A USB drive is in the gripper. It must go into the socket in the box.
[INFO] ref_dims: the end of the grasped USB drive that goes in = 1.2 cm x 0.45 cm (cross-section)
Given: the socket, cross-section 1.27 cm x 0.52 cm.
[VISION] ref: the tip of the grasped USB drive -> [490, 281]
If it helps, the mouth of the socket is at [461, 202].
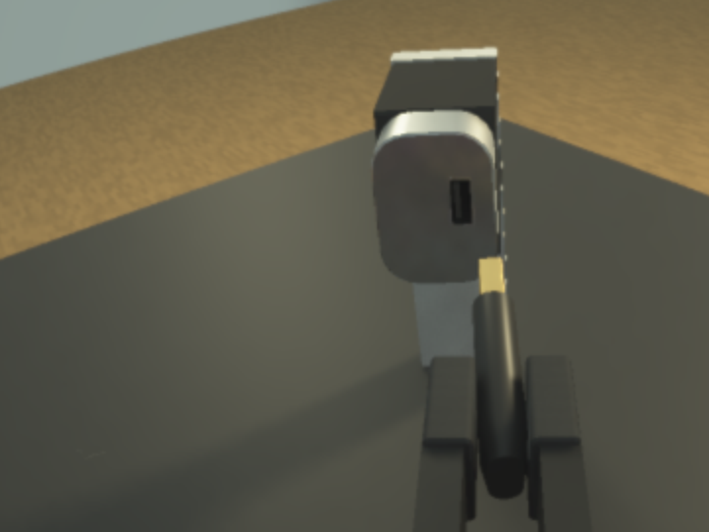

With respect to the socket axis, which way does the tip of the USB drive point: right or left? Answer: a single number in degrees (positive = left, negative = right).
+3.2
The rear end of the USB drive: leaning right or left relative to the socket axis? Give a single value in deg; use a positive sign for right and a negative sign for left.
+3.2
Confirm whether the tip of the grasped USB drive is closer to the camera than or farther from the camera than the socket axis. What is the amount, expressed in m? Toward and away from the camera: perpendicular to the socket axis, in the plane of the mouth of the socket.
0.0036 m closer
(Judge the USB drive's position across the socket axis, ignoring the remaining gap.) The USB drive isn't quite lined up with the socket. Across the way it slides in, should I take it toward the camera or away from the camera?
away
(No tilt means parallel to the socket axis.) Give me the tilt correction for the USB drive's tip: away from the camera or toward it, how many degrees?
Away from the camera, 5.4°
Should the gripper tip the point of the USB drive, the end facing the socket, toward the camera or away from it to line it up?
Away from it
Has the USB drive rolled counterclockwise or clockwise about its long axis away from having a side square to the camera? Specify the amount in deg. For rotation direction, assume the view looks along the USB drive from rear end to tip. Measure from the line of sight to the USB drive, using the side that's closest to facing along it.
2.6 degrees clockwise
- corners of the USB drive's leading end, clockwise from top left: [478, 258], [501, 257], [501, 303], [479, 304]
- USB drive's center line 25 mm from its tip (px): [496, 367]
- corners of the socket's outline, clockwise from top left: [449, 179], [470, 179], [472, 223], [452, 224]
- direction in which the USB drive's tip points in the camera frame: [-0.05, -0.49, 0.87]
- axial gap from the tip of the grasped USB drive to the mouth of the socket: 0.0419 m
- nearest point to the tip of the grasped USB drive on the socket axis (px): [453, 294]
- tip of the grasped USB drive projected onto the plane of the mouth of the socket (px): [491, 190]
